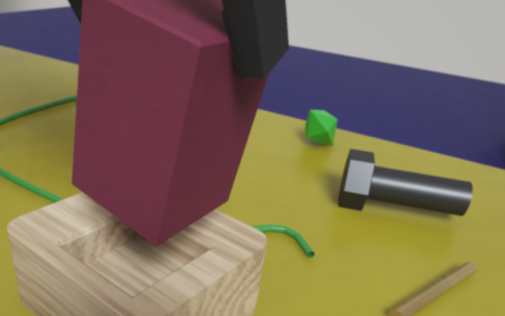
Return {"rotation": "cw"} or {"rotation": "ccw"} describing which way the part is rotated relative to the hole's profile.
{"rotation": "ccw"}
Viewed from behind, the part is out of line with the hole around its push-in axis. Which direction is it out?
Counterclockwise
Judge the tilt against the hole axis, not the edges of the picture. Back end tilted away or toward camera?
toward
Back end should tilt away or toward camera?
away
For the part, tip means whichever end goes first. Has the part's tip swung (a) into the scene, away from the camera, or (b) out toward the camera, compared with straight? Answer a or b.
a
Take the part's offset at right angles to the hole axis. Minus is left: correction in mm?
-5.6 mm
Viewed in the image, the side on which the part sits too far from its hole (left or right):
Right
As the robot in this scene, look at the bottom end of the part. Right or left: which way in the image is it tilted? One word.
left
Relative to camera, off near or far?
Near
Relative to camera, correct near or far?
Far
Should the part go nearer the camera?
No
